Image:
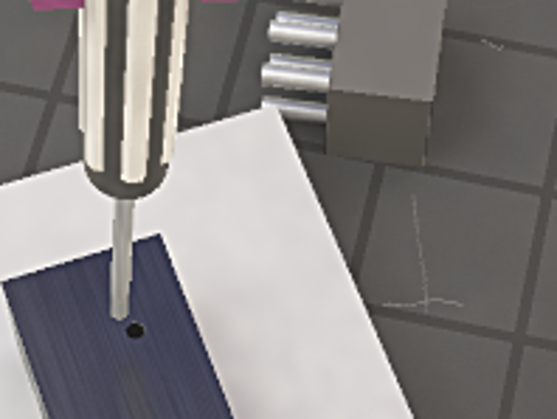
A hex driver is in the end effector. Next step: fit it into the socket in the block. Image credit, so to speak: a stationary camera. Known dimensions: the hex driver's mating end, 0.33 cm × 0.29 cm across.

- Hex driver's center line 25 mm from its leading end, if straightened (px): (108, 240)
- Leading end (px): (119, 312)
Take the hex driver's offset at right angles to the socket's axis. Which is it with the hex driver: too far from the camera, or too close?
Too close to the camera, 1.8 mm.
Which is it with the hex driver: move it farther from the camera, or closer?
Move it farther from the camera, 1.8 mm.
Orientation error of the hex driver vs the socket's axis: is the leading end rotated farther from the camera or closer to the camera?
Farther
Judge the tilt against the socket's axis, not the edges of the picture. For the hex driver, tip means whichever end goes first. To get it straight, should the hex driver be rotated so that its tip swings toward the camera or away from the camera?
Toward the camera
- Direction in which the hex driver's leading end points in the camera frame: [-0.12, 0.30, 0.95]
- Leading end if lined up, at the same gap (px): (131, 302)
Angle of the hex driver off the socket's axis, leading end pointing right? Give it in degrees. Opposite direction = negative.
-4
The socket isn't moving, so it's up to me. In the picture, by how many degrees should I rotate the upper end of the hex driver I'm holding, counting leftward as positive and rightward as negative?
4°
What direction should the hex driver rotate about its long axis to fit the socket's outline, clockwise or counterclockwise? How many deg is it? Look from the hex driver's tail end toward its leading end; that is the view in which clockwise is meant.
Can't tell exactly from this view: probably between 6° counterclockwise and 49° counterclockwise. A closer look or another angle would help.
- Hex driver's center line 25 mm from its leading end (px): (121, 254)
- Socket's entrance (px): (135, 330)
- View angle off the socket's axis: 29°
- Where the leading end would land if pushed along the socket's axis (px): (123, 340)
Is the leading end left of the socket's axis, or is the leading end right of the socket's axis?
Left
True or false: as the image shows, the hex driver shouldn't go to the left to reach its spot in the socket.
True
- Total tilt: 8°
